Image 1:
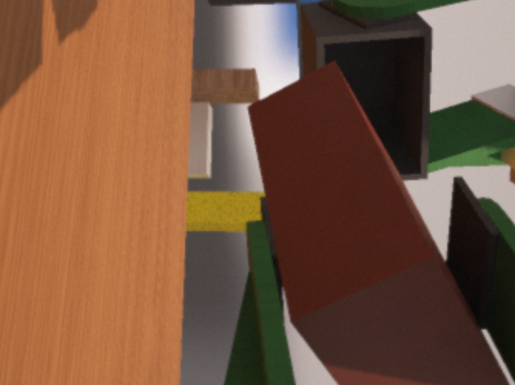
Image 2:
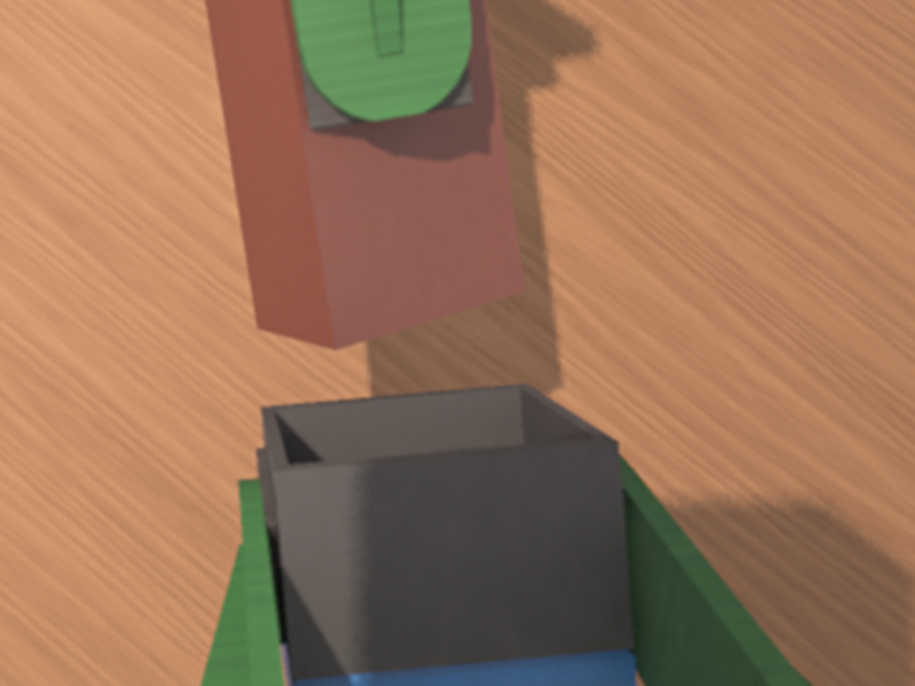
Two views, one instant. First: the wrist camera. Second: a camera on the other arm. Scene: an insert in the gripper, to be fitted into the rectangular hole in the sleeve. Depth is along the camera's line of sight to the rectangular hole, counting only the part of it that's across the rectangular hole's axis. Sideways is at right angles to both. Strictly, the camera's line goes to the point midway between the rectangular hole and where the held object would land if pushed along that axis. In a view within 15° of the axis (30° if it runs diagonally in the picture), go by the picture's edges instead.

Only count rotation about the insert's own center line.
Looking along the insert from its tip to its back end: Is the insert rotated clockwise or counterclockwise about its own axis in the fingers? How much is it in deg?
Clockwise, 26°
